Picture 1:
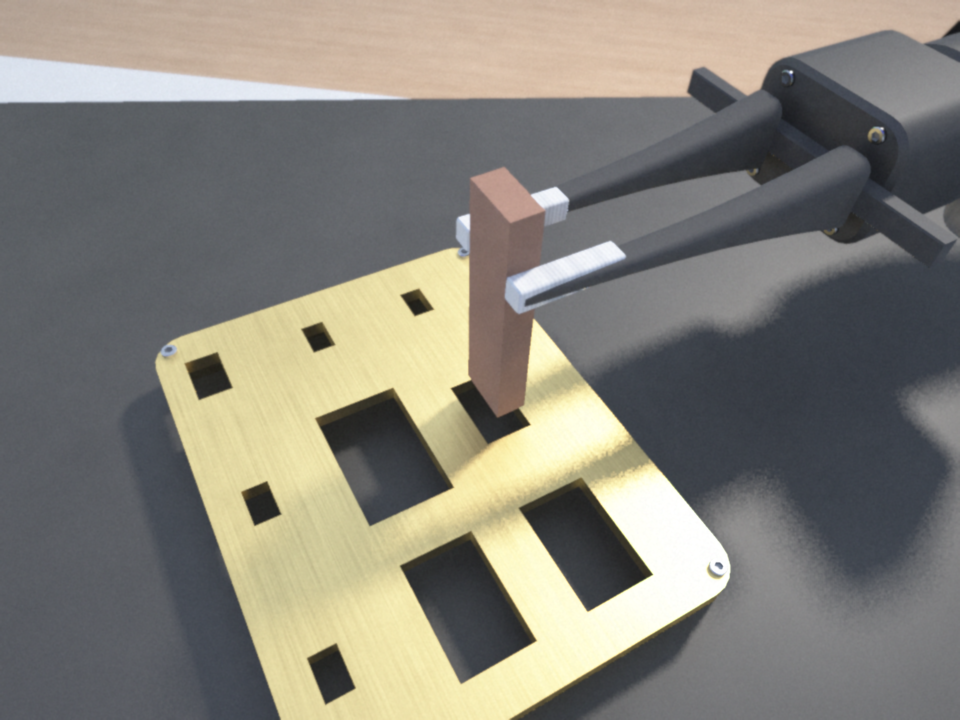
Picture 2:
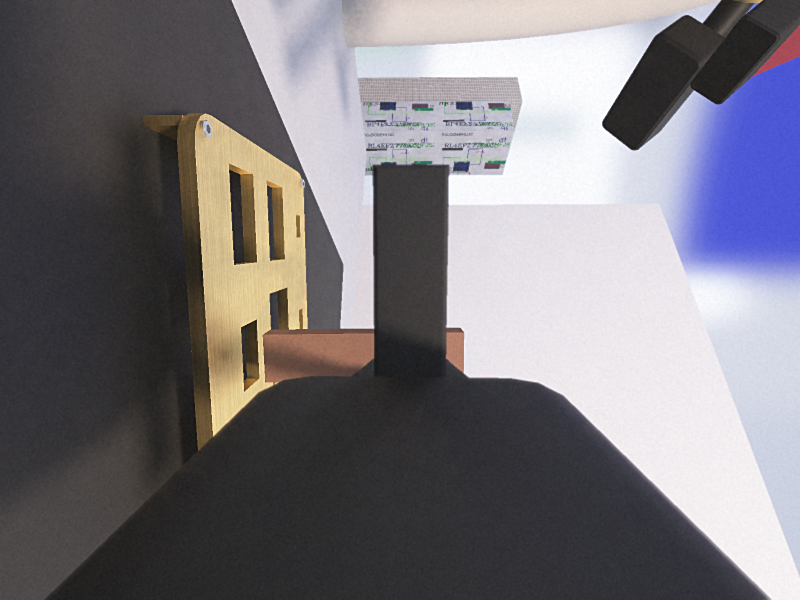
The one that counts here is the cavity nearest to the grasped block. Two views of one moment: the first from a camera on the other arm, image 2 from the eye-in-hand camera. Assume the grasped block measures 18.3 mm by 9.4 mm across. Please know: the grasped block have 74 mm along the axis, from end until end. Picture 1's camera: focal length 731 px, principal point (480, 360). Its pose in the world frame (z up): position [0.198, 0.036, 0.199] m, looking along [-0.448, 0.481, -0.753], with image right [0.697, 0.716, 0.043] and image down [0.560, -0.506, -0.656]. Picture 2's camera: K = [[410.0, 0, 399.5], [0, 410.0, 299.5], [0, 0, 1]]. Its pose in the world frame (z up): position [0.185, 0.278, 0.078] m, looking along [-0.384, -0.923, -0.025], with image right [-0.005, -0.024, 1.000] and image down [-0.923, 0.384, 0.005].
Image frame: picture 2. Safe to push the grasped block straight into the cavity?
Yes. It's lined up and straight, so slide it straight in.
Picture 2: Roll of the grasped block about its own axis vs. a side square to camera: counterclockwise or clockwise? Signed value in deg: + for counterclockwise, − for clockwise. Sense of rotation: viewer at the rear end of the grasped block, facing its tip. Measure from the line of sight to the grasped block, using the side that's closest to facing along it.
15
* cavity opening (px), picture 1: (490, 406)
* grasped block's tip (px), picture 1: (495, 390)
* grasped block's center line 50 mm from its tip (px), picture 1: (502, 271)
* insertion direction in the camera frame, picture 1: [-0.04, 0.66, 0.75]
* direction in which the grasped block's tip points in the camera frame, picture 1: [-0.02, 0.64, 0.77]
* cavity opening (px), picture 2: (250, 354)
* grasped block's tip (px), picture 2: (267, 355)
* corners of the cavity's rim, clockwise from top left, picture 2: (240, 327), (256, 319), (259, 378), (244, 391)
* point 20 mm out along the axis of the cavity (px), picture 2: (302, 354)
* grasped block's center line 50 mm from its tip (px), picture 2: (398, 353)
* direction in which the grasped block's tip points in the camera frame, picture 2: [-1.00, 0.01, -0.01]
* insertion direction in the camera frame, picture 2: [-1.00, 0.00, 0.02]
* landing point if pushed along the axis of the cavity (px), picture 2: (249, 355)
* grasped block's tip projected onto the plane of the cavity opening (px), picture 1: (494, 404)
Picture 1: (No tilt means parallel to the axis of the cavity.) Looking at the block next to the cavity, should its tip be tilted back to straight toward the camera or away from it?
Its tip should be tilted back toward the camera.
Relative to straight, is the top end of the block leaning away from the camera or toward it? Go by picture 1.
It leans 2 degrees toward the camera.
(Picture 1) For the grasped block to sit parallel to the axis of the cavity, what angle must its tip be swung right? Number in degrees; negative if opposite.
-1
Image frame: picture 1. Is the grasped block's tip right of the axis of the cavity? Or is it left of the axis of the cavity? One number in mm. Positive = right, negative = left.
1.3
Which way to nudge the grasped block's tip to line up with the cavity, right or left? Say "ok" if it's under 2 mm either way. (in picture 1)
ok
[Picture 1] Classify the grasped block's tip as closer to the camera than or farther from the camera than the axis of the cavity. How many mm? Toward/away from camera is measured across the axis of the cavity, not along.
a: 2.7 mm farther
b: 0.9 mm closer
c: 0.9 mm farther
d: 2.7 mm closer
c
